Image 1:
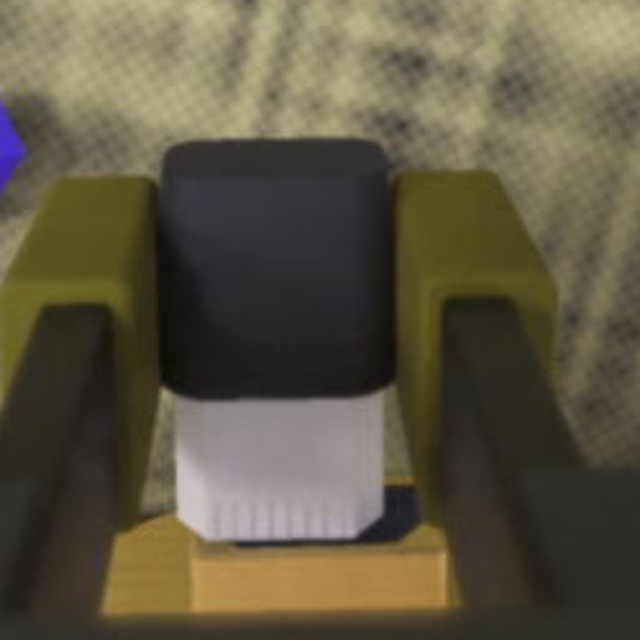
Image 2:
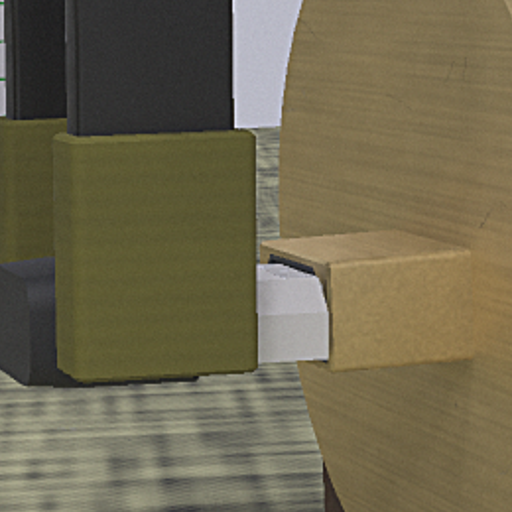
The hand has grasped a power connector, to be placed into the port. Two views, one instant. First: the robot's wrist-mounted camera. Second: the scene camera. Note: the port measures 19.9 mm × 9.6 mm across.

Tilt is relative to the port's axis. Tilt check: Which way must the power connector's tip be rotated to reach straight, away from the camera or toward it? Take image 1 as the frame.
The tip must be rotated 2° toward the camera.

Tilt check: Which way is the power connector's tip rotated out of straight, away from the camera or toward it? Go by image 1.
The tip is rotated 2° away from the camera.

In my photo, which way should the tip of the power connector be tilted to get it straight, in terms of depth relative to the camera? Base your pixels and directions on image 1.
Toward the camera

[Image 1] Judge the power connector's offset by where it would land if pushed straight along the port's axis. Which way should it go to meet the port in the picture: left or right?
Right

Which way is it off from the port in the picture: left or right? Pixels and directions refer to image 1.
Left
